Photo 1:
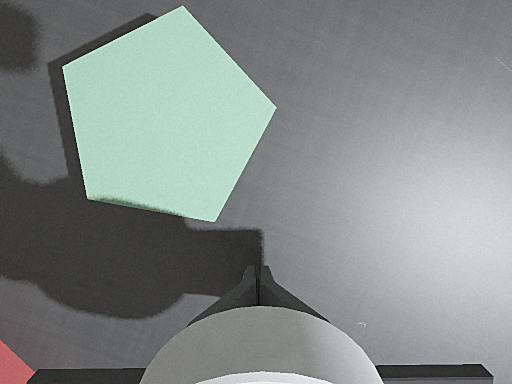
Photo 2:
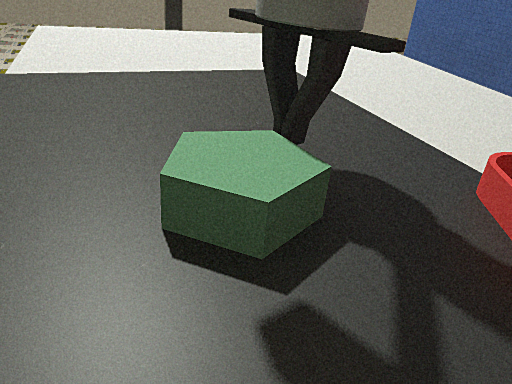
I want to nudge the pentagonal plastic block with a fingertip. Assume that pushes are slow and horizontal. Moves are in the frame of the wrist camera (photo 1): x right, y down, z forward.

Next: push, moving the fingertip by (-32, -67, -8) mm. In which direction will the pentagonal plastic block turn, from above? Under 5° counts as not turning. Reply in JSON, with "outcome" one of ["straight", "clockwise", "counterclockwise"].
{"outcome": "straight"}

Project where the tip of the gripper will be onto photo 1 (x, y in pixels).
(188, 149)
